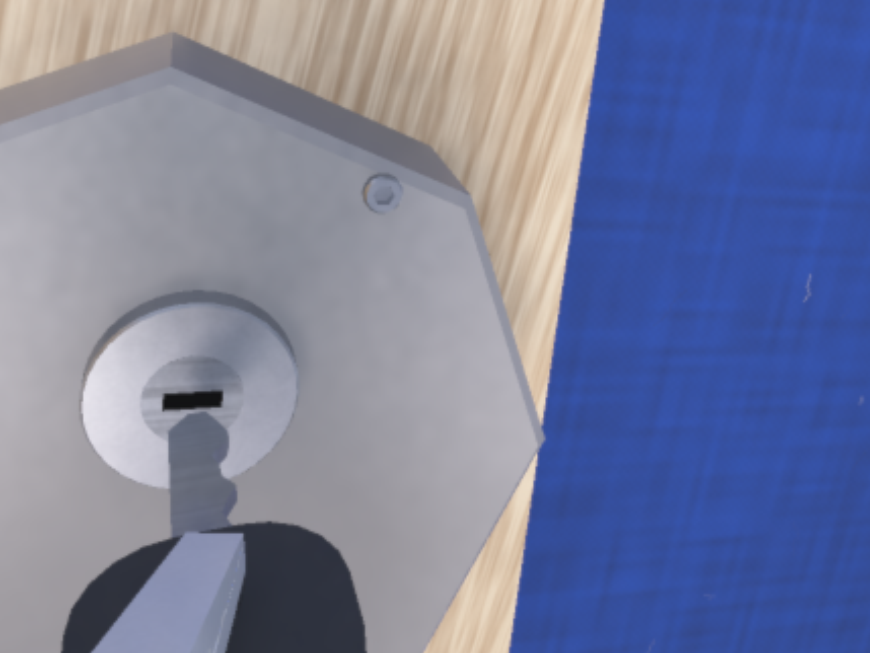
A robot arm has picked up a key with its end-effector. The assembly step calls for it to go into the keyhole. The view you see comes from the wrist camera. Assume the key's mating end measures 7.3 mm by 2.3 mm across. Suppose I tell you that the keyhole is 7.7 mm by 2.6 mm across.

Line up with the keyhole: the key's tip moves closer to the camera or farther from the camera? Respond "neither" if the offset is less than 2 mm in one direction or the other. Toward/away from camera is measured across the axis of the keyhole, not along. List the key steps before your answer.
Tip at (197, 420), keyhole at (192, 400)
Gap along the axis ≈ 4.2 mm
Pushed straight in, it lands at (197, 401)
Its miss has a component of 1.9 px farther from the camera
Scale that way ≈ 6.56 px/mm
Offset = 1.9 / 6.56 = 0.3 mm
Answer: neither

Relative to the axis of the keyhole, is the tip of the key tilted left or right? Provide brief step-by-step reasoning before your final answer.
Tip at (197, 420)
20 mm back along its center line: (206, 526)
If it were straight, that would be at (199, 526)
The difference has a component of 6.8 px right
At about 9.56 px/mm, that's 6.8 / 9.56 = 0.7 mm
Its tail end leans asin(0.7 / 20) = 2° that way, so its tip points left
Answer: left

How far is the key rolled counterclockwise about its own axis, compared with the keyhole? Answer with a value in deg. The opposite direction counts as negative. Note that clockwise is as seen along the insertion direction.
5

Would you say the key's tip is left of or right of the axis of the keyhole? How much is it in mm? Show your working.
Tip at (197, 420), keyhole at (192, 400)
Gap along the axis ≈ 4.2 mm
Pushed straight in, it lands at (197, 401)
Its miss has a component of 4.2 px right
Scale that way ≈ 7.82 px/mm
Offset = 4.2 / 7.82 = 0.5 mm
Answer: 0.5 mm right
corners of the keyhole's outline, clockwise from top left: (162, 393), (223, 389), (222, 407), (162, 411)
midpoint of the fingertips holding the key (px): (218, 600)
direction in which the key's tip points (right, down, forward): [-0.31, -0.28, 0.91]
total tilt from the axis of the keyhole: 2 deg
